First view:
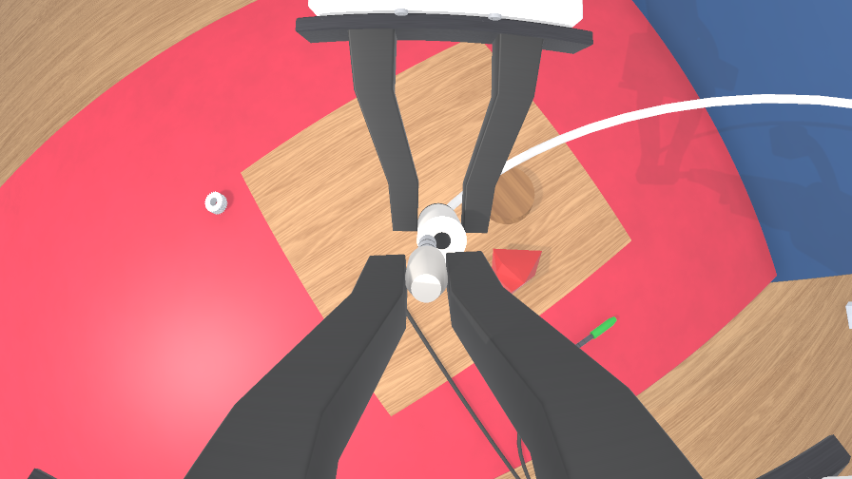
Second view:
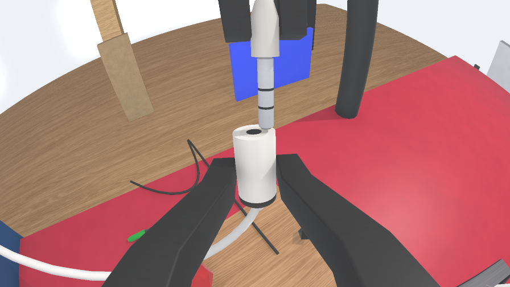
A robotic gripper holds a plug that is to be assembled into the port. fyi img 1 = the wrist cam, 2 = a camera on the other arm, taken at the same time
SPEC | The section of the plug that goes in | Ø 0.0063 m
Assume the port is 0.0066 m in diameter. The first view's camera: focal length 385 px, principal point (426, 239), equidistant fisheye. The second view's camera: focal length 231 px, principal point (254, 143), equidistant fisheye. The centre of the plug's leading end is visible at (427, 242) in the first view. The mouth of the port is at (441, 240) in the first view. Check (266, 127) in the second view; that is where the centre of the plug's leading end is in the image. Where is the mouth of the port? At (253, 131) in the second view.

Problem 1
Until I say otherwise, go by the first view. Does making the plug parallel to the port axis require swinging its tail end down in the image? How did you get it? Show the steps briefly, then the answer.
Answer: Tip at (427, 242)
50 mm back along its center line: (426, 285)
If it were straight, that would be at (430, 293)
The difference has a component of 7.3 px up in the image
At about 3.9 px/mm, that's 7.3 / 3.9 = 1.9 mm
Its tail end leans asin(1.9 / 50) = 2° that way, so its tip points down in the image
Answer: Yes

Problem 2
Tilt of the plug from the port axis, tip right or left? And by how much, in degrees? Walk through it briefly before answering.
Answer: Tip at (427, 242)
50 mm back along its center line: (426, 285)
If it were straight, that would be at (430, 293)
The difference has a component of 4.7 px left
At about 4.19 px/mm, that's 4.7 / 4.19 = 1.1 mm
Its tail end leans asin(1.1 / 50) = 1° that way, so its tip points right
Answer: Right, 1°

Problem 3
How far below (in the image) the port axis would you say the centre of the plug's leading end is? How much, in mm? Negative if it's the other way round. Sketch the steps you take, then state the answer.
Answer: Tip at (427, 242), port at (441, 240)
Gap along the axis ≈ 1.4 mm
Pushed straight in, it lands at (427, 241)
Its miss has a component of 1.0 px down in the image
Scale that way ≈ 2.64 px/mm
Offset = 1.0 / 2.64 = 0.4 mm
Answer: 0.4
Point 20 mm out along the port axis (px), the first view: (445, 255)
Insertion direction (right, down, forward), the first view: [-0.01, -0.23, 0.97]
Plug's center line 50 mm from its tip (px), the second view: (264, 5)
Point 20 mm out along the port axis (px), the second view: (251, 85)
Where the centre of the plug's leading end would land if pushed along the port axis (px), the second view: (266, 130)
